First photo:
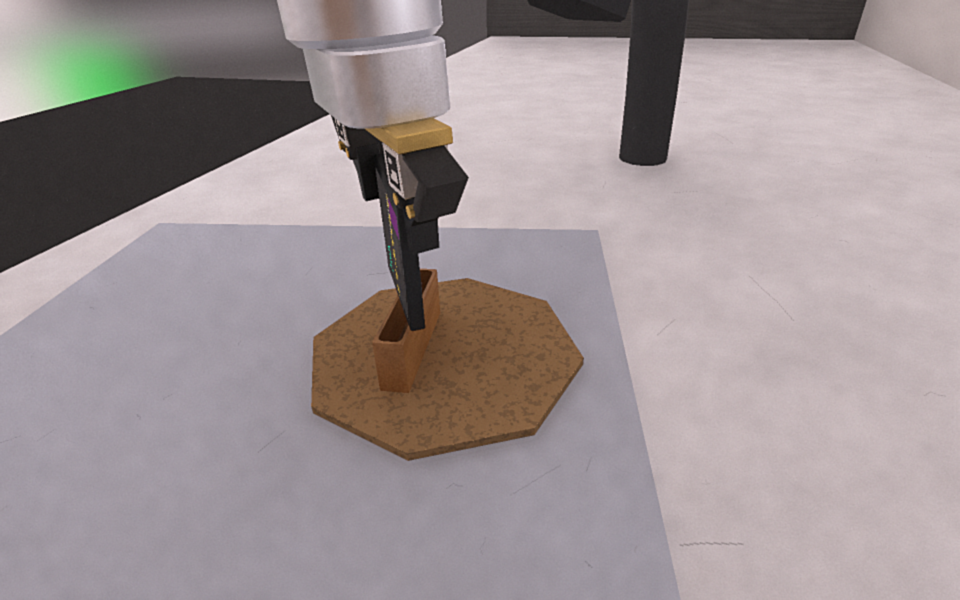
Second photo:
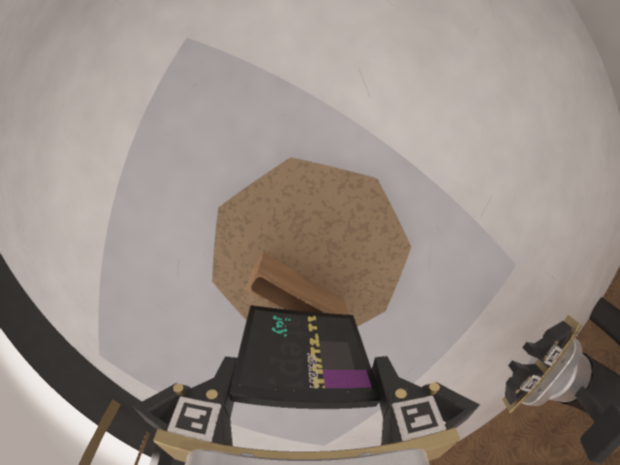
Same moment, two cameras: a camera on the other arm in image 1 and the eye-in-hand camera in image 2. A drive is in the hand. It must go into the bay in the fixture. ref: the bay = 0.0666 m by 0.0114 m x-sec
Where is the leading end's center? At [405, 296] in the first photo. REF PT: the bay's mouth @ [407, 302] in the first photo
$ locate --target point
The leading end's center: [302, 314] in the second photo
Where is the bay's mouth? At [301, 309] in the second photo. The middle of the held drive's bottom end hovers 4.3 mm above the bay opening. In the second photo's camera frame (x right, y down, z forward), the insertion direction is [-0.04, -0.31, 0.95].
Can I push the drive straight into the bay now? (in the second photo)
No. Twist the drive 26 degrees clockwise, as seen from its back end. Then guide it straight in.
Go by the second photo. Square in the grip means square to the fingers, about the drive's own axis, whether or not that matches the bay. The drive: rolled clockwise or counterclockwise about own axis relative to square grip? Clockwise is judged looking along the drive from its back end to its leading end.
clockwise
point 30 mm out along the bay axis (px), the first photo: [401, 249]
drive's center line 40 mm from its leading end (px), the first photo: [396, 222]
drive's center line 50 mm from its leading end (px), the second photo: [306, 382]
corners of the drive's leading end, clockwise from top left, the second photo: [251, 305], [351, 314], [349, 321], [251, 312]
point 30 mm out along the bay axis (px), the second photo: [302, 343]
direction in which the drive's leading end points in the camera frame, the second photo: [-0.06, -0.32, 0.95]
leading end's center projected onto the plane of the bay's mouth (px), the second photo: [302, 310]
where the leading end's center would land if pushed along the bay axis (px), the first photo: [406, 303]
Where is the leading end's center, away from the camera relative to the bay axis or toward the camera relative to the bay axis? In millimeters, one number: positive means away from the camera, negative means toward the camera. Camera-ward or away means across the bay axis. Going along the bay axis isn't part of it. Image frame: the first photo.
-0.8
